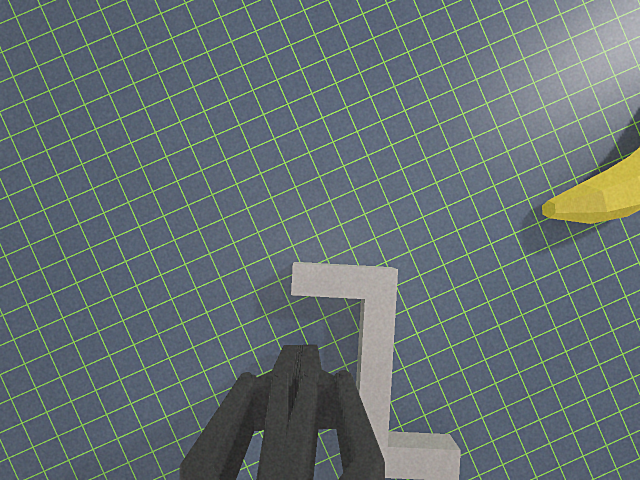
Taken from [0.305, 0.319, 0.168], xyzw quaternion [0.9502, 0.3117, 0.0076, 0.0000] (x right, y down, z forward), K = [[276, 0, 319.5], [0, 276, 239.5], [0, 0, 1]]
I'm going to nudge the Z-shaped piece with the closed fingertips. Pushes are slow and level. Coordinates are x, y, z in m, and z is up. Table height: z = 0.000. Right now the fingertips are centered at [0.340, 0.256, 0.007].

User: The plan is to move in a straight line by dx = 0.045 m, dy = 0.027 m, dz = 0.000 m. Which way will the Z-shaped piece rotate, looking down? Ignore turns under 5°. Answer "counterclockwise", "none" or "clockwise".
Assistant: none
